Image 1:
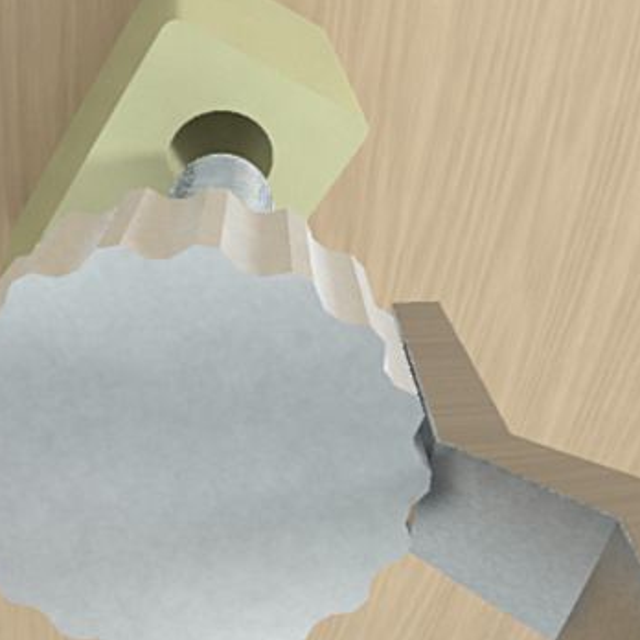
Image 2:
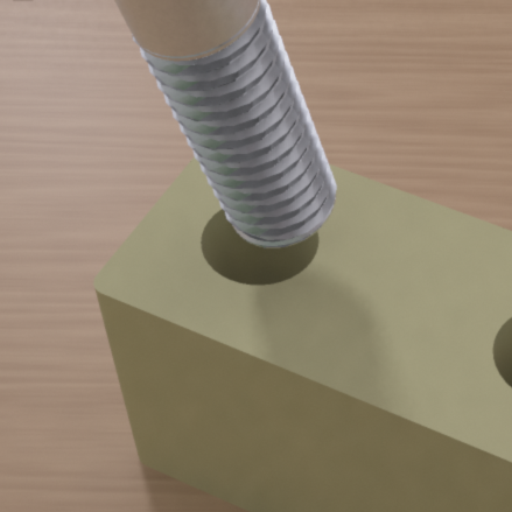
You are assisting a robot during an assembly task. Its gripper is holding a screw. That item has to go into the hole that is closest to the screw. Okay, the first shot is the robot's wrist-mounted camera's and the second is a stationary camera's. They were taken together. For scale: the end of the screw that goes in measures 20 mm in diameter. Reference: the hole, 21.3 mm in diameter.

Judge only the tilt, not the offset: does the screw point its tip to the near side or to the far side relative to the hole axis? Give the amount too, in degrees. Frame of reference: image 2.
far side, 5.1 degrees
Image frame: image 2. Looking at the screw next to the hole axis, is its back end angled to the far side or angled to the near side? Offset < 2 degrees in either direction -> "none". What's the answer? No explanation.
near side
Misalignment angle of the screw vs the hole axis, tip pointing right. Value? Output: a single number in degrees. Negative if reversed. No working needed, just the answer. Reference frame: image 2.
14.0
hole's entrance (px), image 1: (220, 158)
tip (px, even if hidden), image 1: (221, 201)
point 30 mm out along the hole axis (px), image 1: (227, 239)
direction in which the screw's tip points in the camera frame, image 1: [0.09, -0.21, 0.97]
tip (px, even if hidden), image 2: (283, 204)
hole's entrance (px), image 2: (260, 240)
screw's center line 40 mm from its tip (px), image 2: (208, 35)
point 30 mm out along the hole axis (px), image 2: (249, 111)
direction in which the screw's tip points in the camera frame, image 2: [0.20, 0.45, 0.87]
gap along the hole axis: 9.1 mm
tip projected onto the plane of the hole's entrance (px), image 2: (285, 240)
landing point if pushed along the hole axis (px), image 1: (219, 178)
